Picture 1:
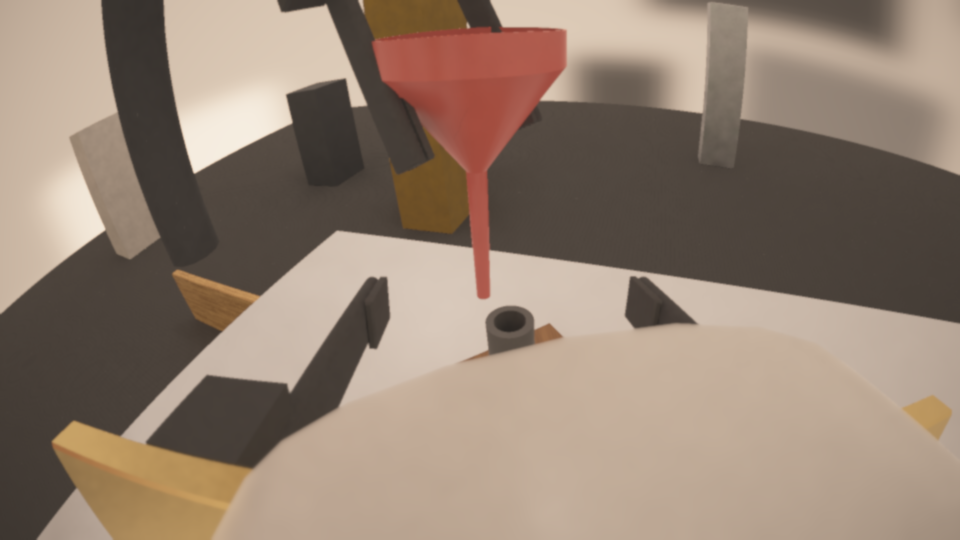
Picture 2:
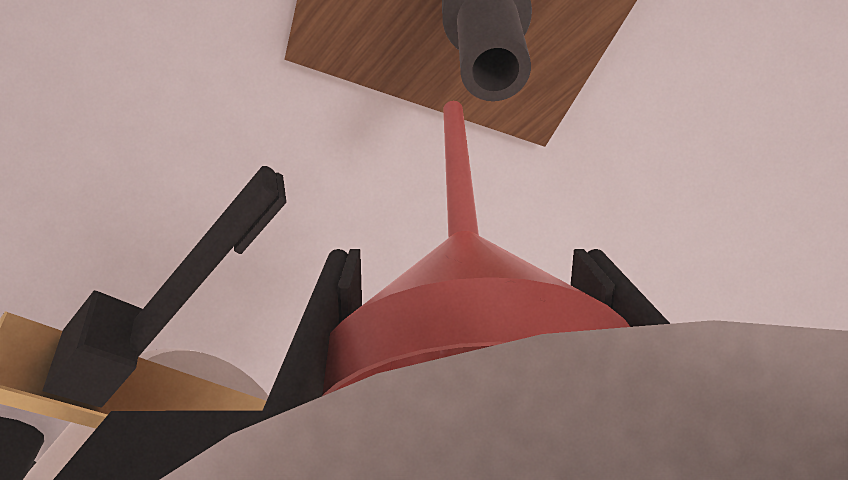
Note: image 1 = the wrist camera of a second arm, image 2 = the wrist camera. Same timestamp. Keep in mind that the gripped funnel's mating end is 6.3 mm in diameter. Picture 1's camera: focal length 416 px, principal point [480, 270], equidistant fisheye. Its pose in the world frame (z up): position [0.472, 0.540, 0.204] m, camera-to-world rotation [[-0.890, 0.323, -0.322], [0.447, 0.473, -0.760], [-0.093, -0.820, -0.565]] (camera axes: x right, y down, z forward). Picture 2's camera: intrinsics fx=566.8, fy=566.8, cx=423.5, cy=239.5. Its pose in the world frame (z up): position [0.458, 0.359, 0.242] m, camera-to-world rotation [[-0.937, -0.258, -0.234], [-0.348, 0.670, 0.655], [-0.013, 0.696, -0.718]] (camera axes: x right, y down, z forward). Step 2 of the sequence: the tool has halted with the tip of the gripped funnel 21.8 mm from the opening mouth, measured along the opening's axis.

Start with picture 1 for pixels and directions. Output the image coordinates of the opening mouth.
[509, 321]

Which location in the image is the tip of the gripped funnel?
[483, 295]

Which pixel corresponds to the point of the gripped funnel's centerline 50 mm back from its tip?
[476, 164]

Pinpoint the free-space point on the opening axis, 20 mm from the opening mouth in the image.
[507, 282]

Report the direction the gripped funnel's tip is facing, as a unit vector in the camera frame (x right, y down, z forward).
[0.05, 0.82, 0.57]

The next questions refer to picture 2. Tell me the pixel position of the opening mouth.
[495, 70]

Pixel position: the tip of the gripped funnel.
[452, 109]

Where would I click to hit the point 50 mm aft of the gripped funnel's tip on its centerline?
[464, 248]

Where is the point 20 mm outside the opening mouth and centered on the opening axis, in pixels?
[501, 106]

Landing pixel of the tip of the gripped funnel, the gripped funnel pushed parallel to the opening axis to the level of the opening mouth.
[451, 69]

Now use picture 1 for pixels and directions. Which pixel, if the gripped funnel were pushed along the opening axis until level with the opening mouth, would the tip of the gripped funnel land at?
[488, 338]

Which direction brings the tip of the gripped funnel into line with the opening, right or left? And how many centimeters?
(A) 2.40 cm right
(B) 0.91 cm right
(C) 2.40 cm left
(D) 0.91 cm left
B

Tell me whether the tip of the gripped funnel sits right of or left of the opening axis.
Left

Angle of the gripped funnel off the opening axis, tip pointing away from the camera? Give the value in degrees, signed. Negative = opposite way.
0

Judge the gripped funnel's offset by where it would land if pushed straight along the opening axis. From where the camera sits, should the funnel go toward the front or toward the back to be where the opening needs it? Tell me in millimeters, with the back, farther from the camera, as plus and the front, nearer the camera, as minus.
+9.1 mm

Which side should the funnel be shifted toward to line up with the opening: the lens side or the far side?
the far side

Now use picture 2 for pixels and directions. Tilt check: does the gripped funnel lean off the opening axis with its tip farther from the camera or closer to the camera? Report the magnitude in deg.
Closer, 2°

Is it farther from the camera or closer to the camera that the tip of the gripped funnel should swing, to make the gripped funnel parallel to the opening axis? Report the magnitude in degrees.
Farther, 2°
